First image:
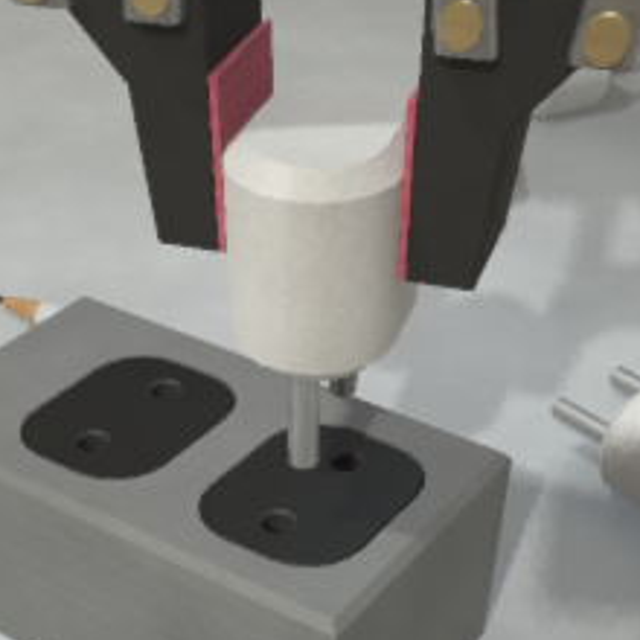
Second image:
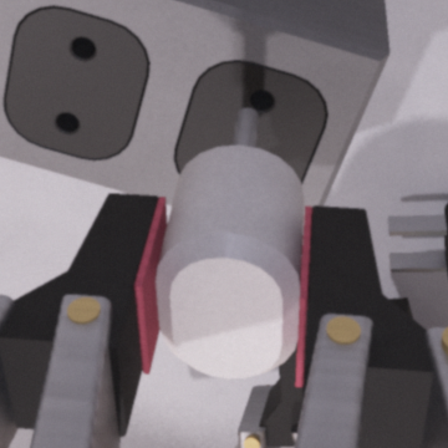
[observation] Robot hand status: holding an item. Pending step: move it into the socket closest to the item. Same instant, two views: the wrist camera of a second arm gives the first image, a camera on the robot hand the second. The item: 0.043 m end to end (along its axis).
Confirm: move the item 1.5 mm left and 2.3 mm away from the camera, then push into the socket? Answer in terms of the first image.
Not yet. That move goes the wrong way. Twist the item 16 degrees clockwise, as seen from its back end. Move the item 1.5 mm left and 2.3 mm towards the camera. Then push it straight in.

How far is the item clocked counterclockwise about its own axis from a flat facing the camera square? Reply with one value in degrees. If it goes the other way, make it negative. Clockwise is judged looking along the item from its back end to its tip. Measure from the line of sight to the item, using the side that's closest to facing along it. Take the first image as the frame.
-17
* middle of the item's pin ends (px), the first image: (323, 425)
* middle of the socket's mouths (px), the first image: (313, 490)
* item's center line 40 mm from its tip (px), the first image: (328, 147)
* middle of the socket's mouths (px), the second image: (248, 137)
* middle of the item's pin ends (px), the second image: (248, 155)
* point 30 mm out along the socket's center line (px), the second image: (234, 231)
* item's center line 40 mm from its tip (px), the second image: (228, 305)
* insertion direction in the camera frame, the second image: [0.11, -0.52, 0.84]
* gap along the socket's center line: 10.0 mm
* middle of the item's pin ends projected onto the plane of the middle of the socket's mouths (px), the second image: (252, 127)
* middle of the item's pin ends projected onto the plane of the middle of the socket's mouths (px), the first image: (322, 481)

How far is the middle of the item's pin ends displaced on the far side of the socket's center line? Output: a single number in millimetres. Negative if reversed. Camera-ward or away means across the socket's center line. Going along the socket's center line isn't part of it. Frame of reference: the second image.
-2.7

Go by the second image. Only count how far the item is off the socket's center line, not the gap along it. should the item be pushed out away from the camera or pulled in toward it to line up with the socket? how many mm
pushed out away from the camera, 2.7 mm
